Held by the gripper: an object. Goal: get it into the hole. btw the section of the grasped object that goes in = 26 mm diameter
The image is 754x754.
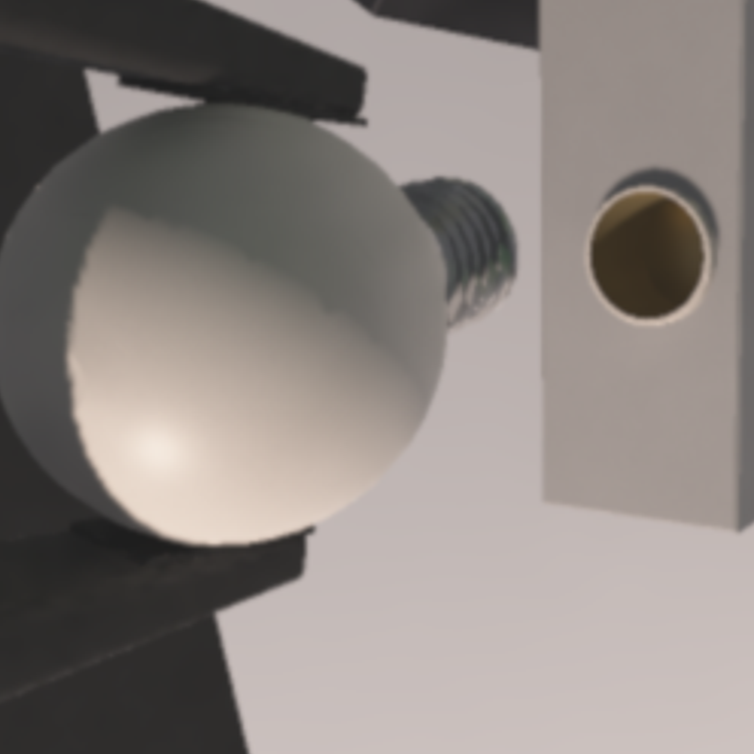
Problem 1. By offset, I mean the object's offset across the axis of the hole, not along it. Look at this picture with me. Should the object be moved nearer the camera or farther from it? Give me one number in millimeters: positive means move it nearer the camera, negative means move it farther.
+9 mm

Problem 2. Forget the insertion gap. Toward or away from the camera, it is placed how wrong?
Too far away from the camera

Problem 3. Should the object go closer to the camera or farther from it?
Closer

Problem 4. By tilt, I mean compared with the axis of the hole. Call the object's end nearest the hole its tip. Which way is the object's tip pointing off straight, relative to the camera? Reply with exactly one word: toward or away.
away

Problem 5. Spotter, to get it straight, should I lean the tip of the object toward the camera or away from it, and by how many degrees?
Toward the camera, 5°

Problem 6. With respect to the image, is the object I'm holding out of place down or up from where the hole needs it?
up

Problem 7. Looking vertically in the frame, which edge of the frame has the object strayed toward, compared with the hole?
The top edge

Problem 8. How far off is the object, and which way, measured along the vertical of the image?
4 mm toward the top

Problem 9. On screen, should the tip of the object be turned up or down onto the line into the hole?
down

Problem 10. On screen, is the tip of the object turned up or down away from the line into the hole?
up
